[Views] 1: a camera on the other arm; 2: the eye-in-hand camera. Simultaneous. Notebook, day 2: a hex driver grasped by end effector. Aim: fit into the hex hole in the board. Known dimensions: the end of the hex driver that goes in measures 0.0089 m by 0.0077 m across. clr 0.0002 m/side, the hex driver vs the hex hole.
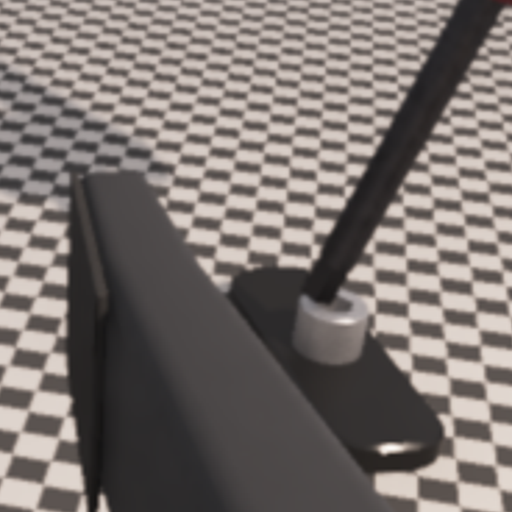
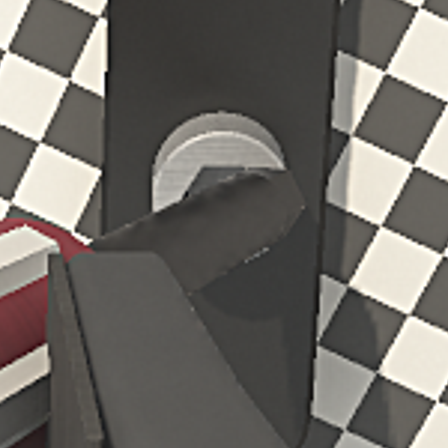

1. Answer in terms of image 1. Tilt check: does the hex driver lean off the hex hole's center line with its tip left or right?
left

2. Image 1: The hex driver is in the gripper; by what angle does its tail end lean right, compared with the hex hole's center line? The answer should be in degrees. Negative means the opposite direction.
17

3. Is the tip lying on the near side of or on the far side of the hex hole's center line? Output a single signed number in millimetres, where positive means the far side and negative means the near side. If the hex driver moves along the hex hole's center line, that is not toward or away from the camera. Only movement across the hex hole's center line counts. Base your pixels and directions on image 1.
-3.1

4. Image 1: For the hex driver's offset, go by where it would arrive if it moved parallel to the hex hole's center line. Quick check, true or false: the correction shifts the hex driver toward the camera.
False
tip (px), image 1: x=316, y=296
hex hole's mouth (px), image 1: x=334, y=303
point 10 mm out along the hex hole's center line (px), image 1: x=341, y=266
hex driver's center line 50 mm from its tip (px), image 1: x=421, y=110
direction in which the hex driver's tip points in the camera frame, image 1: [-0.33, 0.80, 0.50]
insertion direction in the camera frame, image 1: [-0.03, 0.86, 0.50]
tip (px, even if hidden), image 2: x=269, y=201
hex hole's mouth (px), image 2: x=221, y=200
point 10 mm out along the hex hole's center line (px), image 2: x=223, y=220
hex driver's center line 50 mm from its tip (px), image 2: x=137, y=272
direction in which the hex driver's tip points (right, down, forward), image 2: [0.40, -0.24, 0.89]
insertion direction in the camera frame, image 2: [0.11, -0.34, 0.93]
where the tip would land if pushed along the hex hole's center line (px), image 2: x=268, y=195
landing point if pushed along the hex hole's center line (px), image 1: x=314, y=306

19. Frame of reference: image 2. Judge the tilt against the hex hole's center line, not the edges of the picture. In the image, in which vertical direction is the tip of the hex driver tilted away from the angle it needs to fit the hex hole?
Down
